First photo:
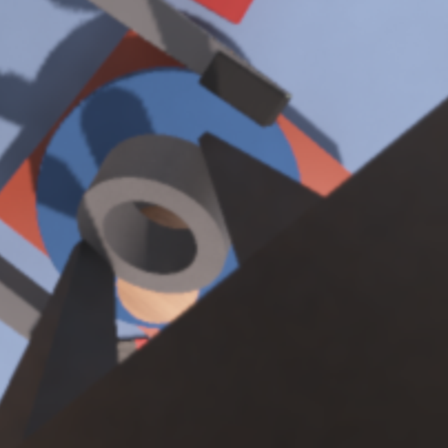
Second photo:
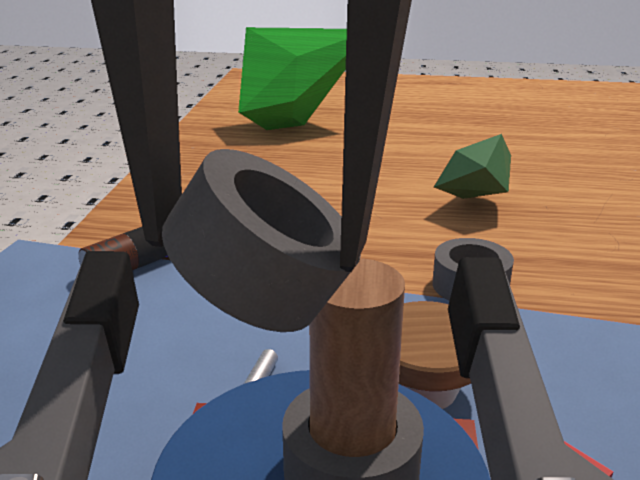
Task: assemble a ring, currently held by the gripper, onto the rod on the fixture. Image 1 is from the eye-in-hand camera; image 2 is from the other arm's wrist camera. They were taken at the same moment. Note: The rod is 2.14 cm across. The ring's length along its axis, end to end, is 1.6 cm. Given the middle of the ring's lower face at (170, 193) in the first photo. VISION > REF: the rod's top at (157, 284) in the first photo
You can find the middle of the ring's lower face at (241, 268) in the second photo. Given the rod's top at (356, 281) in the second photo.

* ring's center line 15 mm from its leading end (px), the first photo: (150, 235)
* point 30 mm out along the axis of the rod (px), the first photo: (158, 329)
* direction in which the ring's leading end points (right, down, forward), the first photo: [0.35, -0.65, 0.68]
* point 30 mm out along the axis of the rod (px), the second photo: (360, 155)
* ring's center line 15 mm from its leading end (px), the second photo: (281, 211)
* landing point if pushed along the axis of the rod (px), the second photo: (244, 313)
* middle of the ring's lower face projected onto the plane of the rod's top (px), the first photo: (169, 184)

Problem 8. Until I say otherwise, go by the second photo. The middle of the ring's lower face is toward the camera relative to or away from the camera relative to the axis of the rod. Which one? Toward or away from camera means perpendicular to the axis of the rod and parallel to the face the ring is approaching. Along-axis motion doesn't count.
toward

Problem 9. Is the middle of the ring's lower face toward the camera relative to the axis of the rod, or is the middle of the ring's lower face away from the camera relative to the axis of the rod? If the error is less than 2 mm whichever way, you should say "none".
toward

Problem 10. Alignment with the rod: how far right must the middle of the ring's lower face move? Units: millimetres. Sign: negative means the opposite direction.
24

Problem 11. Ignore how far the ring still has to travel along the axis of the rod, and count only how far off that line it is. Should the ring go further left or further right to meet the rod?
right

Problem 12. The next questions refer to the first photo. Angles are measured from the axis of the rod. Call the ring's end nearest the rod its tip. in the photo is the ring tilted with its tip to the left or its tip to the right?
right

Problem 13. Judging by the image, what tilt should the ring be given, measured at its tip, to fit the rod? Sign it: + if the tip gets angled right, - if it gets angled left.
-19°
